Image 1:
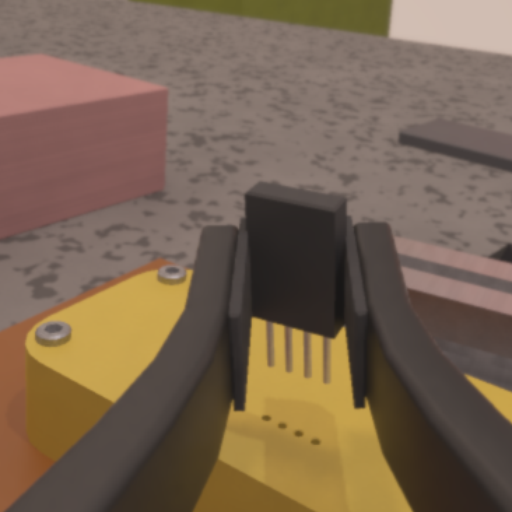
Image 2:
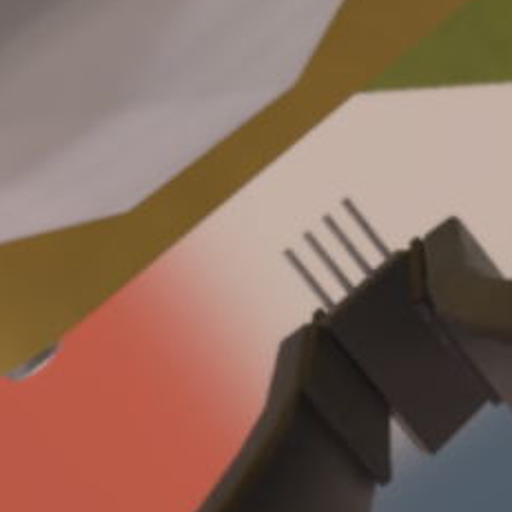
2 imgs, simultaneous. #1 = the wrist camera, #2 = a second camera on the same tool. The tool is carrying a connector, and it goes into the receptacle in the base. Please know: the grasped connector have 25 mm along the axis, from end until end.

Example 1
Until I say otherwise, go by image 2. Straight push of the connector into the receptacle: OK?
Not yet. Tilt the connector's rear end 4 degrees left and 7 degrees away from the camera, pivoting on its tip. Twist it 8 degrees clockwise, as seen from its rear end. Move the connector 0.06 cm right and 0.21 cm away from the camera. Then slide it straight in.

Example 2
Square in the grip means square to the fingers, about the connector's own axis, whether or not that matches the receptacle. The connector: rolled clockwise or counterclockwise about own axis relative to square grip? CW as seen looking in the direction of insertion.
Clockwise
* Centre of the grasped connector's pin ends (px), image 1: (298, 372)
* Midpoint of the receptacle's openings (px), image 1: (290, 428)
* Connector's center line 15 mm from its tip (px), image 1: (296, 267)
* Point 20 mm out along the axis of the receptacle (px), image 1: (302, 287)
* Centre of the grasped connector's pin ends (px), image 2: (315, 224)
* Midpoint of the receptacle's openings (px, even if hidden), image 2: (263, 136)
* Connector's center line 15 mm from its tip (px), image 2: (409, 342)
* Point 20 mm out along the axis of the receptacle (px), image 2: (373, 298)
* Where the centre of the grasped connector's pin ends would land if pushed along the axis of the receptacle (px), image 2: (260, 143)
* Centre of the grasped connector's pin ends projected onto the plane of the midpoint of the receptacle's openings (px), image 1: (292, 439)
